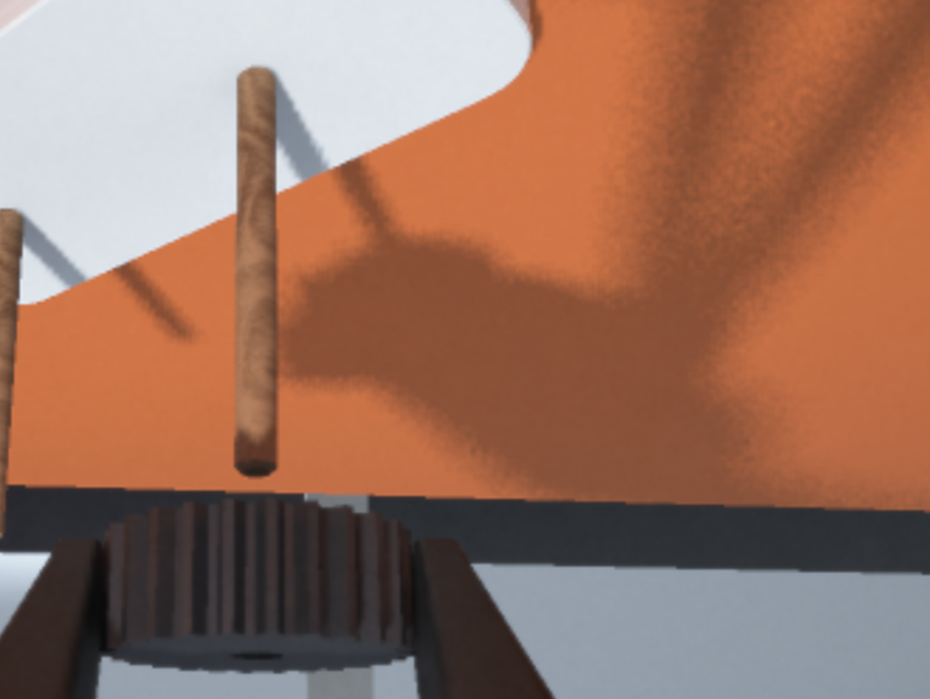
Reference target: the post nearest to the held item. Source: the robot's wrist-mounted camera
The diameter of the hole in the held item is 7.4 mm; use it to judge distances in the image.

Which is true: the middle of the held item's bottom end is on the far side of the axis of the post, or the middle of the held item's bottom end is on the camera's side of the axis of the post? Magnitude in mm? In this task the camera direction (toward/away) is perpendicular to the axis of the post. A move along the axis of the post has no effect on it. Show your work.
Leading end at (257, 540), post at (256, 473)
Gap along the axis ≈ 9.6 mm
Pushed straight on, it lands at (257, 476)
Its miss has a component of 3.5 px away from the camera
Scale that way ≈ 2.1 px/mm
Offset = 3.5 / 2.1 = 1.7 mm
=> far side, 1.7 mm

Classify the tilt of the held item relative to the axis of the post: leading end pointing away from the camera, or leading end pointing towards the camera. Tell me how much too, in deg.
0°

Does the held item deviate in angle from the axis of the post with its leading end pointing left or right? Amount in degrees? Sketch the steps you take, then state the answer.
Leading end at (257, 540)
10 mm back along its center line: (257, 609)
If it were straight, that would be at (257, 609)
The difference has a component of 0.0 px left
At about 7.12 px/mm, that's 0.0 / 7.12 = 0.0 mm
Its rear end leans asin(0.0 / 10) = 0° that way
=> 0°

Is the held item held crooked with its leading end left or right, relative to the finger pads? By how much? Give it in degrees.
0°
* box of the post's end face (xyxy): [240, 468, 271, 477]
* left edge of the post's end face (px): (240, 473)
